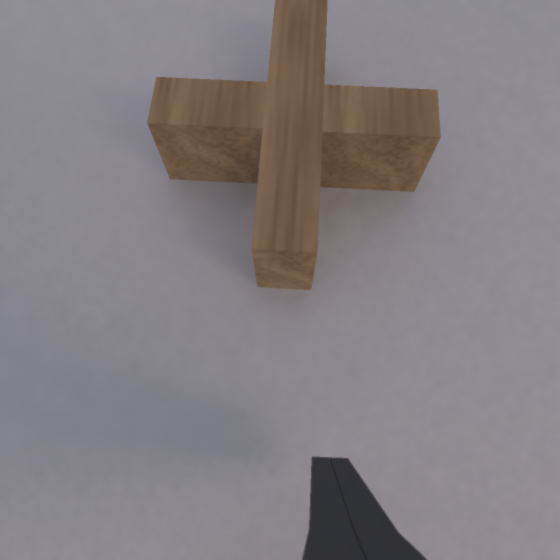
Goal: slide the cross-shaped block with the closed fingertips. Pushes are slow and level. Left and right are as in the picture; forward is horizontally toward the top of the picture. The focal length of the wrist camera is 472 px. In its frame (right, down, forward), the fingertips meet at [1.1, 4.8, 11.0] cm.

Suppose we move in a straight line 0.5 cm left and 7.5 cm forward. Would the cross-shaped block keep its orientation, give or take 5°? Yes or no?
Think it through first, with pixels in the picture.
The push goes from [328, 485] to [299, 204].
In the picture, it goes mostly up.
The center of mass is at [293, 137]. Projected to the push's height, it's at [293, 123].
The push's line passes through the center of mass.
Pushing up, through the center of mass, slides it with almost no turn.
Answer: Yes
